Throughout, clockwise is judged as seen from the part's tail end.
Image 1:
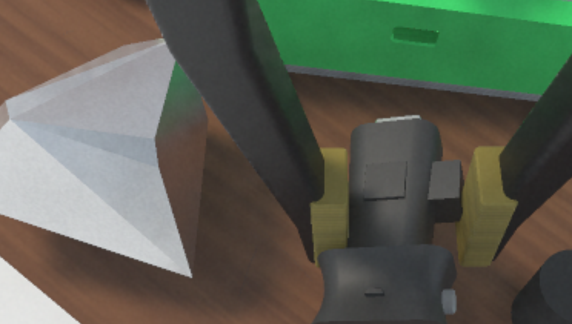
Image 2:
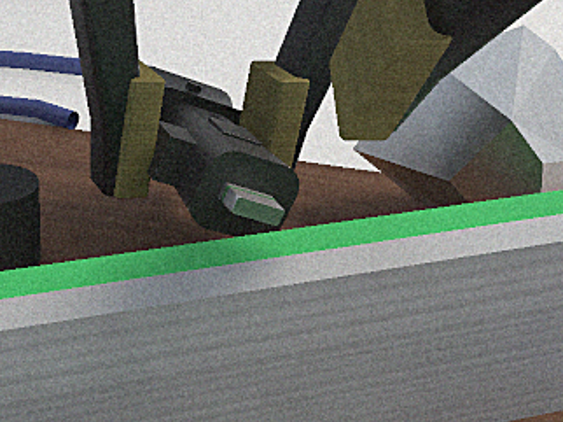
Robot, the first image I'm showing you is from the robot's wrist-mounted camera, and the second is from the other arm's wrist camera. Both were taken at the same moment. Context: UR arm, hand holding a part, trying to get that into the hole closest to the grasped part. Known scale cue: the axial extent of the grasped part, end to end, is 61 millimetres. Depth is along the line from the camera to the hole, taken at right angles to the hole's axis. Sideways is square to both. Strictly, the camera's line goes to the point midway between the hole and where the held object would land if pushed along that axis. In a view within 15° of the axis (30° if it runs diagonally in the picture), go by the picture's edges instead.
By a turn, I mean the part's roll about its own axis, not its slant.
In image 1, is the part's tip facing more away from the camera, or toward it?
Away
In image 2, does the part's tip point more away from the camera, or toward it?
Toward
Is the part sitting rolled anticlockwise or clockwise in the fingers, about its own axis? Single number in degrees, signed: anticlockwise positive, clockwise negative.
+16
